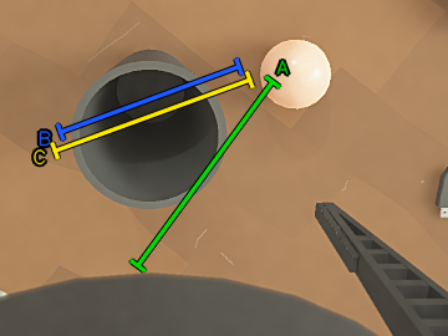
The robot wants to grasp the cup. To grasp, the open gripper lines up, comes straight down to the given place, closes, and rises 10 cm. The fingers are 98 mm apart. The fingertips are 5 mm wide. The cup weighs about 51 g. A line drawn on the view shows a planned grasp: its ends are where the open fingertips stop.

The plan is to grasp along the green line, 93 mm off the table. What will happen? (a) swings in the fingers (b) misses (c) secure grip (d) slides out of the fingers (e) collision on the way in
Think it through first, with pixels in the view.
Open fingertips: [137, 265] and [272, 81]
Way in: clear.
Between the pads: nothing. They close 4 mm short of it.
Answer: b
